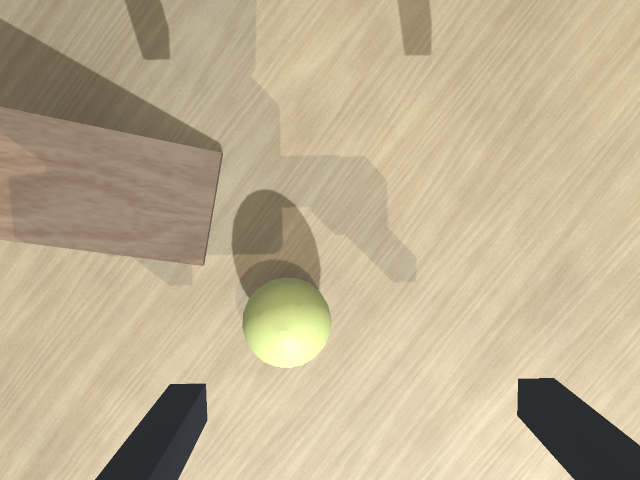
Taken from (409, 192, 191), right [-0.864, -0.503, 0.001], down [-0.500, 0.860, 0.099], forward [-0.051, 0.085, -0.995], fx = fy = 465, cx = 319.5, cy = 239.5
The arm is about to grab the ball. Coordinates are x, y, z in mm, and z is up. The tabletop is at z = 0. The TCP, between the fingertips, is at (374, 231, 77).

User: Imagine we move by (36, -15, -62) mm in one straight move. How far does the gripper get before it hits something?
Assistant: All the way

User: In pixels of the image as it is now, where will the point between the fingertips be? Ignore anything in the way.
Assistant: (286, 247)

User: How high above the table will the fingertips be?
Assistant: 15 mm

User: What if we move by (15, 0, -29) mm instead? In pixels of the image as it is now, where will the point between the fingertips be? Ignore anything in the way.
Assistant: (311, 334)

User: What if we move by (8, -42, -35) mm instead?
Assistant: (398, 229)

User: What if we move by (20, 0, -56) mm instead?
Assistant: (301, 306)

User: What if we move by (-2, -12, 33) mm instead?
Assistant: (420, 427)

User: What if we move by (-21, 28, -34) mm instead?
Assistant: (363, 454)

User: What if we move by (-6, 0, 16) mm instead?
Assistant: (391, 442)
